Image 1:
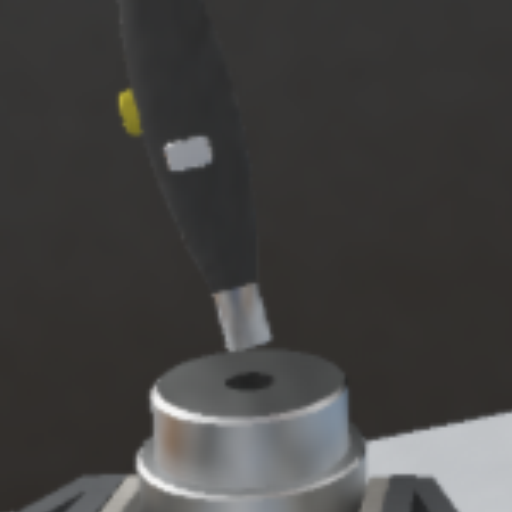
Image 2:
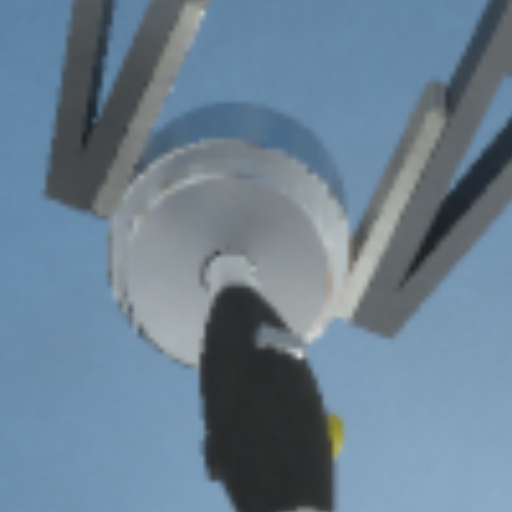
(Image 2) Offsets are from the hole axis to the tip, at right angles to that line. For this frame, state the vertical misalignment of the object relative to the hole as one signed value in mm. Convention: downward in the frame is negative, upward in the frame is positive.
+1.1 mm
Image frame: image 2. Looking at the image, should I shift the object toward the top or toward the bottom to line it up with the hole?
Shift it toward the bottom of the image.
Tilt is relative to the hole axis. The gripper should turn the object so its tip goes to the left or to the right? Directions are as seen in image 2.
So the tip goes to the right.
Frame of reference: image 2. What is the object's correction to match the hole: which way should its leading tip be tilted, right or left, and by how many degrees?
Right, 7.8 degrees
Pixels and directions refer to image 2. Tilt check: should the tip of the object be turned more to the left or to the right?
right
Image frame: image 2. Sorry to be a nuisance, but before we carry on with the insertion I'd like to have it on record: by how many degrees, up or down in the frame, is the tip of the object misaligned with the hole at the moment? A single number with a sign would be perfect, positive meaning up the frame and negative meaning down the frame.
+16.2°
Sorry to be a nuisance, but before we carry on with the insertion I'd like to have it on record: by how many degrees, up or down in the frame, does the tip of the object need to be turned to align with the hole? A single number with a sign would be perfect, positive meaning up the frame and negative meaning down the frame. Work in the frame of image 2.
-16.2°
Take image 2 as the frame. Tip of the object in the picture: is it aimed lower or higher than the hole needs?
higher
